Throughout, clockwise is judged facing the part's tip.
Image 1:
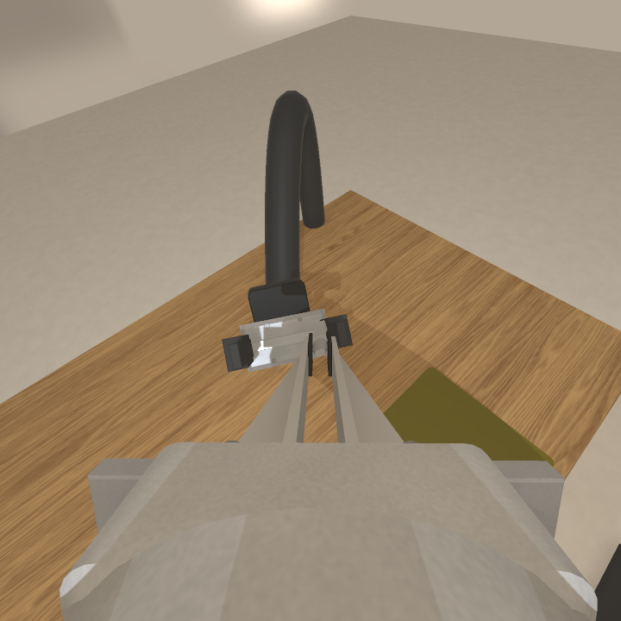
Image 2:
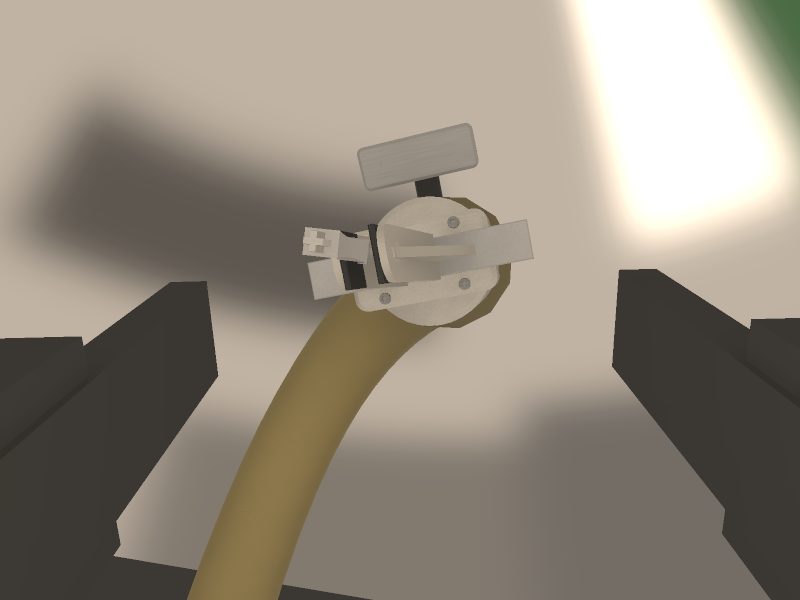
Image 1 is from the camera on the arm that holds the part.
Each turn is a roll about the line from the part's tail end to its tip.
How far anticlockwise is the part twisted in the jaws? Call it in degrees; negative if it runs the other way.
-17
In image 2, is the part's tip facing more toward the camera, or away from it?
toward
